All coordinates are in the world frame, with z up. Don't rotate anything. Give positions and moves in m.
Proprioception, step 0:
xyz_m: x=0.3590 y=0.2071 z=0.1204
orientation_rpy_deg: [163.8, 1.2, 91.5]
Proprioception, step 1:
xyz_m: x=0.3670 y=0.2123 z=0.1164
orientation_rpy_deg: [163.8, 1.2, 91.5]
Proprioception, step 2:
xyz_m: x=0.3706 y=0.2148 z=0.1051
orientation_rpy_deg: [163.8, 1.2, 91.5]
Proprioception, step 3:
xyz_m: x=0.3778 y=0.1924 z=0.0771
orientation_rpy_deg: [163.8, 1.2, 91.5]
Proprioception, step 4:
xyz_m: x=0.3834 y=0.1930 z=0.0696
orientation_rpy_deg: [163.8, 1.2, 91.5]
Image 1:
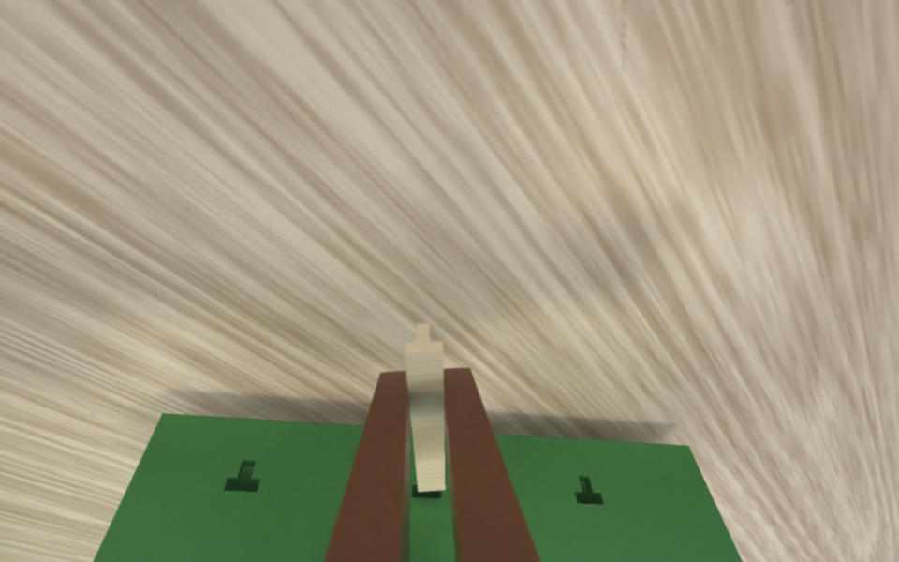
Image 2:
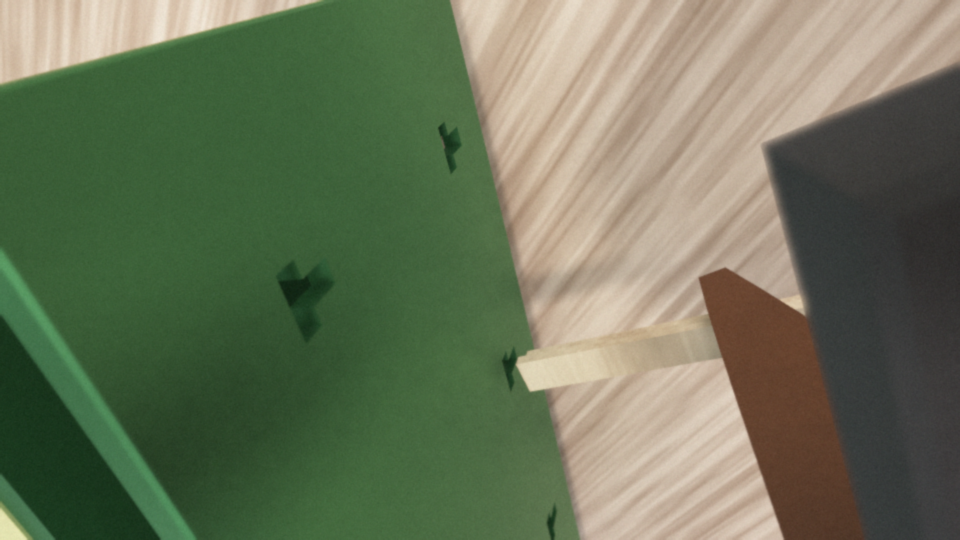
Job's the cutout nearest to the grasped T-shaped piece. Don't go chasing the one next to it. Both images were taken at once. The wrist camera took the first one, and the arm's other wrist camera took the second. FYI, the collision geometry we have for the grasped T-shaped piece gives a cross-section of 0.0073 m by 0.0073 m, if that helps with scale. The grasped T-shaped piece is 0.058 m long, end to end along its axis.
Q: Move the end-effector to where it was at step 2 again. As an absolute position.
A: x=0.3706 y=0.2148 z=0.1051
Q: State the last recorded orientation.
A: [163.8, 1.2, 91.5]
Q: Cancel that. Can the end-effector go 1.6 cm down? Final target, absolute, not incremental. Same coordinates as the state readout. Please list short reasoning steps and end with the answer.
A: Now at x=0.3834 y=0.1930 z=0.0696
Move by x=0.0000 y=0.0000 z=-0.0160
x: 0.3834 + 0.0000 = 0.3834
y: 0.1930 + 0.0000 = 0.1930
z: 0.0696 - 0.0160 = 0.0536
So: x=0.3834 y=0.1930 z=0.0536
